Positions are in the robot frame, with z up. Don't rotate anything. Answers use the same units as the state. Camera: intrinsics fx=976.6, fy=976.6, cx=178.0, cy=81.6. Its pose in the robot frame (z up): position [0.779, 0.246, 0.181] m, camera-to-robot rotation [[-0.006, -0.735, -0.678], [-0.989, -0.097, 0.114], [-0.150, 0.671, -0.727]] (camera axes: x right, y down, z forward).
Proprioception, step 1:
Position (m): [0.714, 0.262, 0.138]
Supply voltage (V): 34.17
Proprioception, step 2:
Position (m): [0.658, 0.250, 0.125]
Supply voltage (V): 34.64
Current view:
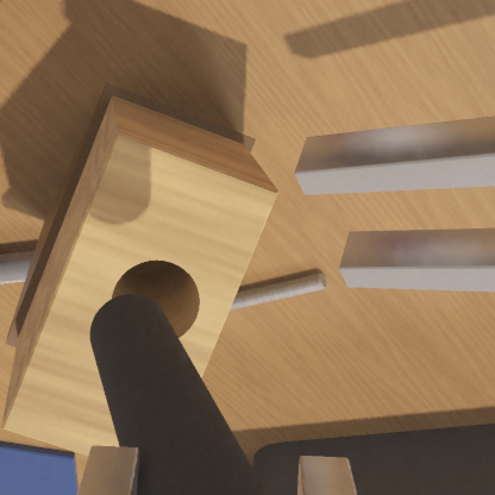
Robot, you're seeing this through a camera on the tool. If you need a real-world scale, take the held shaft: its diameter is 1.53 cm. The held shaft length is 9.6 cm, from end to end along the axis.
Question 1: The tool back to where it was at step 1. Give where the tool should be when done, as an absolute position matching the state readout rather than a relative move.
[0.714, 0.262, 0.138]
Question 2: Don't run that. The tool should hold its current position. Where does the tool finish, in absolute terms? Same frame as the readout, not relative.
[0.658, 0.250, 0.125]
